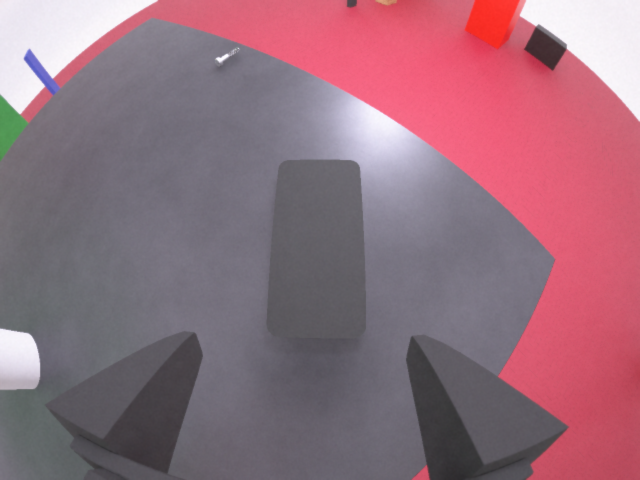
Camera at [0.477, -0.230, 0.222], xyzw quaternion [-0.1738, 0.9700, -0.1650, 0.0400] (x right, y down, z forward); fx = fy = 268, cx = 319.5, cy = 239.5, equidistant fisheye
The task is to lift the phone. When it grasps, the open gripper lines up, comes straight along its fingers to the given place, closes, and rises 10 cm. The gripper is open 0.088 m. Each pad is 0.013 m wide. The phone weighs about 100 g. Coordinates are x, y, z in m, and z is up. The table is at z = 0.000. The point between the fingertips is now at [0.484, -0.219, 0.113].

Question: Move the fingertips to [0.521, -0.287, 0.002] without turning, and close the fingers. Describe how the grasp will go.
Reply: A finger hits the phone on the way in.

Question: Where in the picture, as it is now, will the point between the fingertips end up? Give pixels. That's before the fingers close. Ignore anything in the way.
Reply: [301, 250]

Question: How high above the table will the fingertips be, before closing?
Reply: 0.002 m

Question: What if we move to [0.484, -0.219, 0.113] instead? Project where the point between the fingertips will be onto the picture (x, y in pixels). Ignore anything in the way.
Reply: [300, 350]

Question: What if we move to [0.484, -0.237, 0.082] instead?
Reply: [318, 315]

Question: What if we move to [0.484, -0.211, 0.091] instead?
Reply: [298, 363]

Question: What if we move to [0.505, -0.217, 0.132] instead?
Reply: [235, 334]

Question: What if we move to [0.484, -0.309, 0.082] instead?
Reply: [360, 197]

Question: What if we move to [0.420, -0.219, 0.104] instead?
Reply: [435, 389]

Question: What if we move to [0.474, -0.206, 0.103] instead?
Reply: [313, 384]
